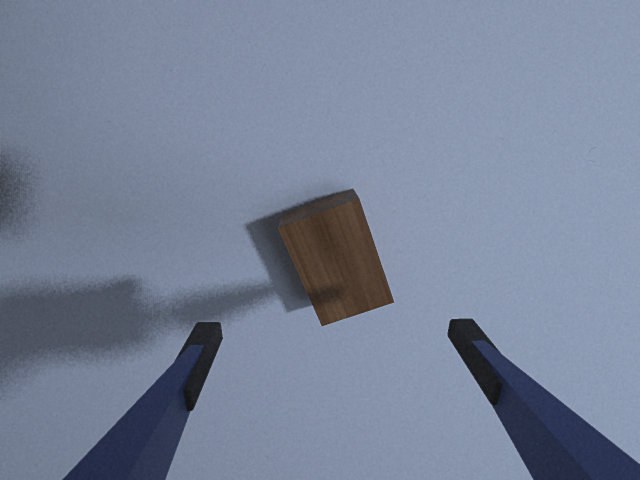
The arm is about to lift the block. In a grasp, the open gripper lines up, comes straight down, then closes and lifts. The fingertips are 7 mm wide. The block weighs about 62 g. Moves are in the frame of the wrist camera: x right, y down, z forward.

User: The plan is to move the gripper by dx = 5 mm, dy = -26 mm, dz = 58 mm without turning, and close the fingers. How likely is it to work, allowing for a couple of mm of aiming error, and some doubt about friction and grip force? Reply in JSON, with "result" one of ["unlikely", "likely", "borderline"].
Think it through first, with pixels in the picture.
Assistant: Open fingertips: (258, 262) and (417, 261)
Their height above the table: 22 mm
Way in: clear.
The fingers overlap it by 6 mm from their tips.
Width at the pads: 55 mm
Once gripped, the pads press on it about 20° from head-on.
Weight: about 62 g
Center of mass: (337, 257), 2 mm horizontally from the middle of where it's gripped
The pads can hold that.
Answer: {"result": "likely"}

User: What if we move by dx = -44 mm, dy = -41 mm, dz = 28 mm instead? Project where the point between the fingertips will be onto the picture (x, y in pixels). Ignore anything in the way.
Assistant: (250, 237)

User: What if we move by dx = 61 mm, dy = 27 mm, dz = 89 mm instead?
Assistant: (414, 331)

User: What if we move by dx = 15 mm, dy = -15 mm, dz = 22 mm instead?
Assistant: (362, 287)

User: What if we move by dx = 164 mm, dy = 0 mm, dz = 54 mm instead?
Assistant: (597, 304)

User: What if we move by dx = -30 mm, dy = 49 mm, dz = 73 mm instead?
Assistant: (286, 371)

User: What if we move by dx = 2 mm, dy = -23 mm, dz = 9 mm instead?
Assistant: (338, 275)

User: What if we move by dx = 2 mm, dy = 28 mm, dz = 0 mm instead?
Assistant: (341, 391)

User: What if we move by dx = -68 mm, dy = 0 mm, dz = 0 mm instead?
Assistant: (182, 329)
